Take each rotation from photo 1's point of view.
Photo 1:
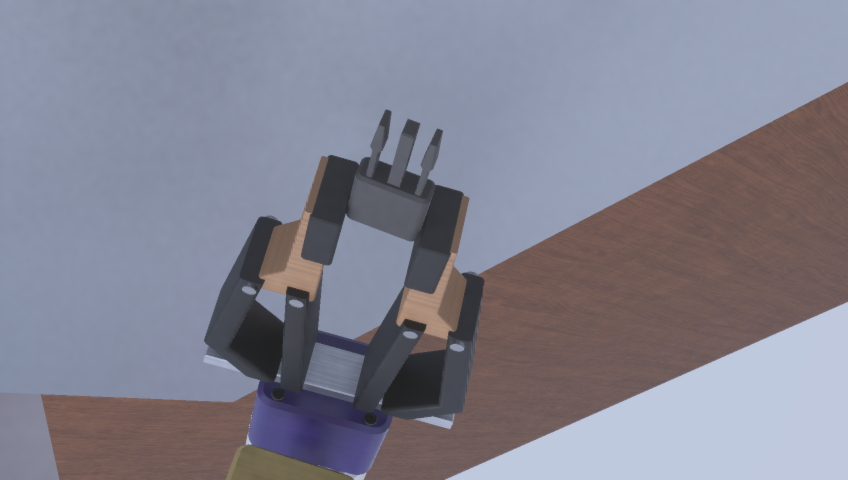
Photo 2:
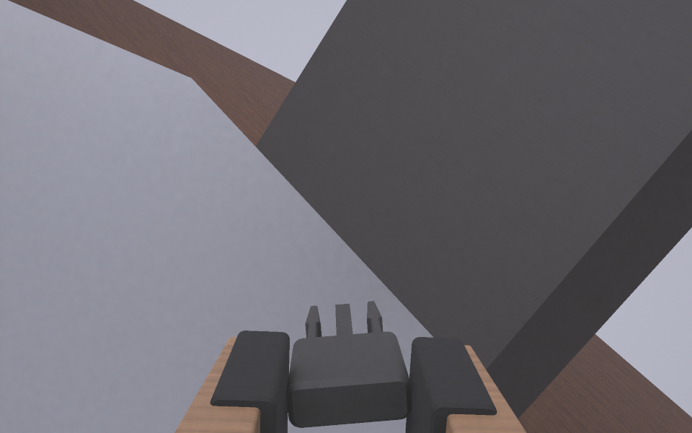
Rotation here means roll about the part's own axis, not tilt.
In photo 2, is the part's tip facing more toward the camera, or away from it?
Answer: away

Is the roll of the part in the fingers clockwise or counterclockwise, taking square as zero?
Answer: clockwise

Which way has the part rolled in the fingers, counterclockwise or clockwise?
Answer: clockwise

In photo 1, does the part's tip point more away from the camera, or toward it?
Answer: toward
